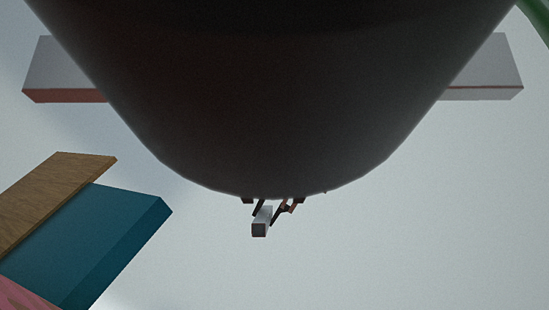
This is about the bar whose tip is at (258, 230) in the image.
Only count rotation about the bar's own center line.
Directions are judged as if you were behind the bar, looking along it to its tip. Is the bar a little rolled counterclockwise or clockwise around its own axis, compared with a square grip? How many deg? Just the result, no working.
30 degrees clockwise
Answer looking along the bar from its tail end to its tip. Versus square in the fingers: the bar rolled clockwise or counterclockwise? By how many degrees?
30 degrees clockwise
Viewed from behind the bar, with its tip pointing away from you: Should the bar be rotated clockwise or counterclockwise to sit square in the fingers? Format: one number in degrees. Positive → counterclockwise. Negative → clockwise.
+30
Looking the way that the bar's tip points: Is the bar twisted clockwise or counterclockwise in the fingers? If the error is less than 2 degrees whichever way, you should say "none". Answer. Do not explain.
clockwise
